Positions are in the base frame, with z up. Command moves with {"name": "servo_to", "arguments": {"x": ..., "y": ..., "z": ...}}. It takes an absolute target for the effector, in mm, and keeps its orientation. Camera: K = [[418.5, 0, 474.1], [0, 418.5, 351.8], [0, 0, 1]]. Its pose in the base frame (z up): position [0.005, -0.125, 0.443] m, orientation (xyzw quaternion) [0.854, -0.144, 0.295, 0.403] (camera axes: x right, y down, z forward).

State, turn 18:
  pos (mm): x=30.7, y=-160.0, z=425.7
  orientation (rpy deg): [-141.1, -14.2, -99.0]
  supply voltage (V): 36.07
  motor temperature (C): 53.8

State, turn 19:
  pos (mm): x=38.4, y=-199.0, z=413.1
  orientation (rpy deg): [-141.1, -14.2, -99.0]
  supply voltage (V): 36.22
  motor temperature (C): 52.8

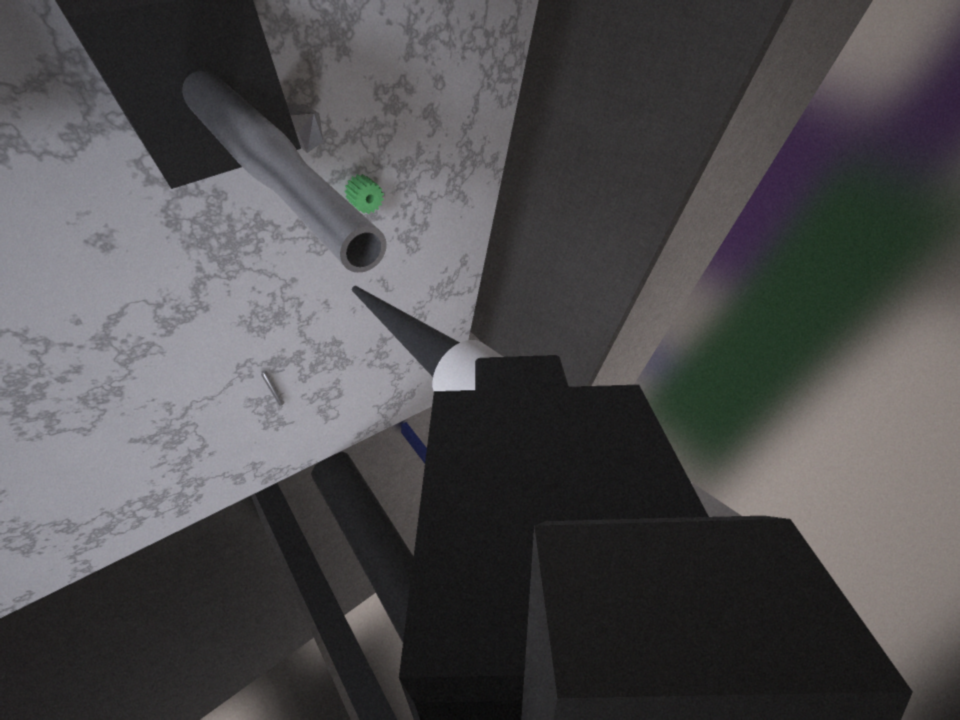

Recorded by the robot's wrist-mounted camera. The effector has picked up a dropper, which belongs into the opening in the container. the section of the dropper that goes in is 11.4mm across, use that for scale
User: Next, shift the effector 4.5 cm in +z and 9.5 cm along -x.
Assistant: {"name": "servo_to", "arguments": {"x": -56.6, "y": -199.0, "z": 458.1}}
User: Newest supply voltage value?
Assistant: 36.22 V
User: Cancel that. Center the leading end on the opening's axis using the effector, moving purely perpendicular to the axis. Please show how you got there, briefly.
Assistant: Now at x=38.4, y=-199.0, z=413.1
Move by x=9.9, y=4.1, z=0.0
x: 38.4 + 9.9 = 48.3
y: -199.0 + 4.1 = -194.9
z: 413.1 + 0.0 = 413.1
Final answer: {"name": "servo_to", "arguments": {"x": 48.3, "y": -194.9, "z": 413.1}}
